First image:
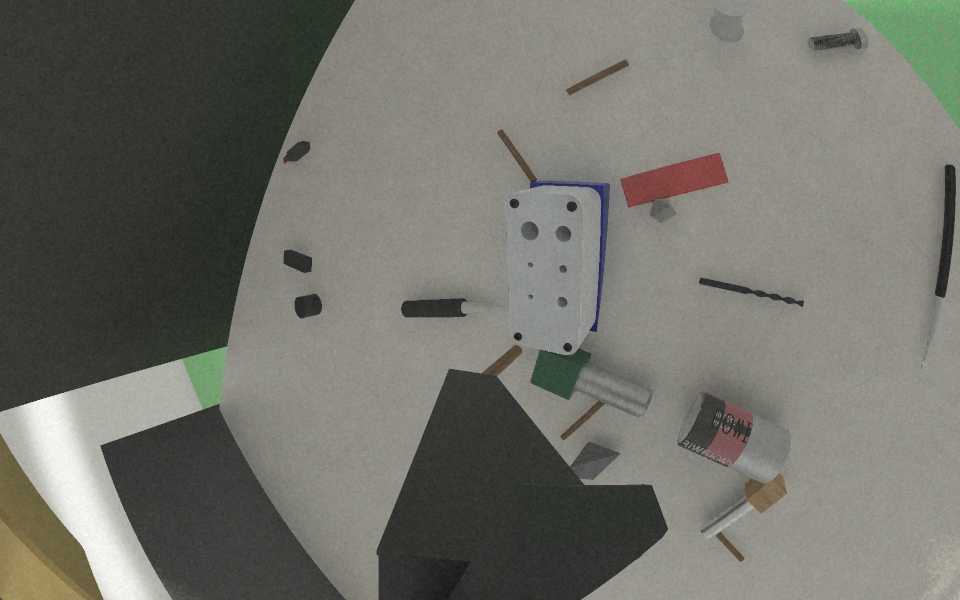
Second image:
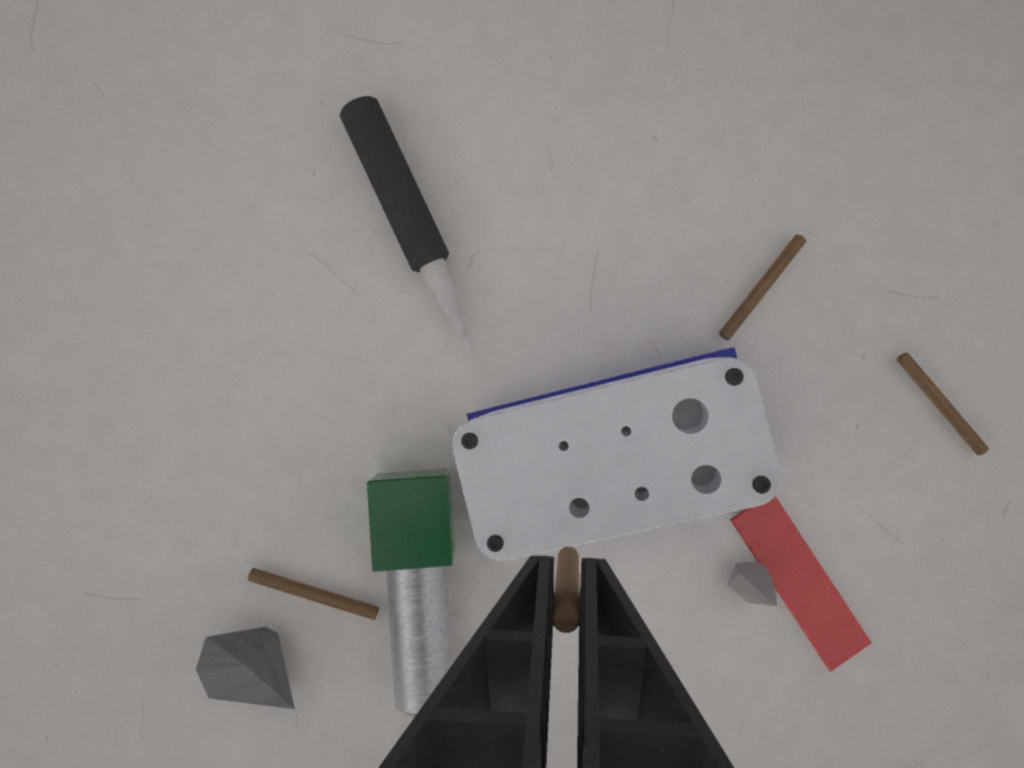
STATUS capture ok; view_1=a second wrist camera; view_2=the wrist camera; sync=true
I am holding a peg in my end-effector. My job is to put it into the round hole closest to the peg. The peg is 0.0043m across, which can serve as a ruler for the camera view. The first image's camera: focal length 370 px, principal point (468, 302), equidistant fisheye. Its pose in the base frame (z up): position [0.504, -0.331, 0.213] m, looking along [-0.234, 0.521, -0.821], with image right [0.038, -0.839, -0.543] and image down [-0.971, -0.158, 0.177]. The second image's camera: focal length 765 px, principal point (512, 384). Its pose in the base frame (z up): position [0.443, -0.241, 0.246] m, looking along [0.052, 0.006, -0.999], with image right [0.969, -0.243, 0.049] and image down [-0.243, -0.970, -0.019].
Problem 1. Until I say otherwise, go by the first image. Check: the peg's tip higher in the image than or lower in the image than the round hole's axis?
higher
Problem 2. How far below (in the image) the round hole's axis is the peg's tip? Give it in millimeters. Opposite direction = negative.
-0.7
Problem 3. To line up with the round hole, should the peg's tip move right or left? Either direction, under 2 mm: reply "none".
none
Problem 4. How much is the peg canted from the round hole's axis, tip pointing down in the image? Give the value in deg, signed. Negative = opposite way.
3.8
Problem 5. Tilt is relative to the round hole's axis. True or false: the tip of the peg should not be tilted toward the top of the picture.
False
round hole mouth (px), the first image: (562, 302)
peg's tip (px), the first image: (517, 349)
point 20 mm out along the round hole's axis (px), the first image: (547, 318)
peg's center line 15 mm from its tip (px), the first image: (498, 366)
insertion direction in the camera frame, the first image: [0.54, -0.37, 0.76]
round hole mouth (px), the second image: (579, 507)
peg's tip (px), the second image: (568, 556)
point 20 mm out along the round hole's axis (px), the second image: (574, 523)
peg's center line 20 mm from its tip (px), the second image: (567, 581)
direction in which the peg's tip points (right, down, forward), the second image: [0.08, 0.00, 1.00]
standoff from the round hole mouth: 51.4 mm
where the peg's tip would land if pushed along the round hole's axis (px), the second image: (581, 508)
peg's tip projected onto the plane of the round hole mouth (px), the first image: (562, 300)
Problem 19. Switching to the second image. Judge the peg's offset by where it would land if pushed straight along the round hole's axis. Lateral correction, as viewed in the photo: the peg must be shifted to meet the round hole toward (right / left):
Left
